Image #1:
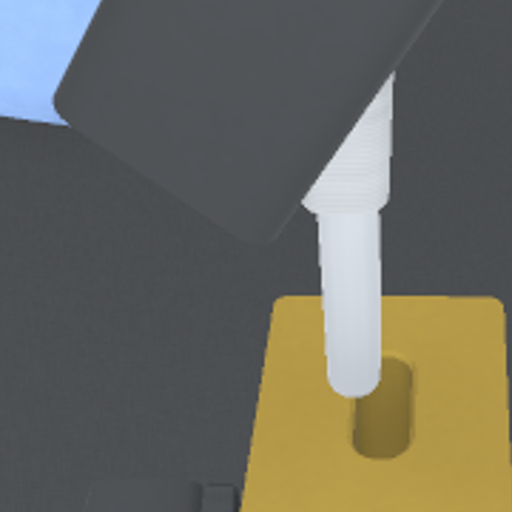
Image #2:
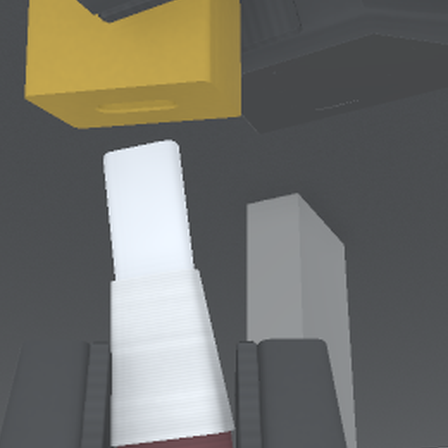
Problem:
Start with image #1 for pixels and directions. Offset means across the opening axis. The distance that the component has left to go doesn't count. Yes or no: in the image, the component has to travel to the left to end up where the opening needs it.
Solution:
No

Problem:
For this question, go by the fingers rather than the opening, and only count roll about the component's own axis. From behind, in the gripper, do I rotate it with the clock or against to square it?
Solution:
with

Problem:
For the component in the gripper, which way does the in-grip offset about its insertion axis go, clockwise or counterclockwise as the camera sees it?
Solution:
counterclockwise

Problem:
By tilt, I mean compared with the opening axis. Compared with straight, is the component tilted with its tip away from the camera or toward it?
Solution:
It's tilted with its tip away from the camera.

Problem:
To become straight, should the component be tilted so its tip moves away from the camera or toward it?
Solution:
It should be tilted so its tip moves toward the camera.

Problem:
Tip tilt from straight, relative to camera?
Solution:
7° away from the camera.
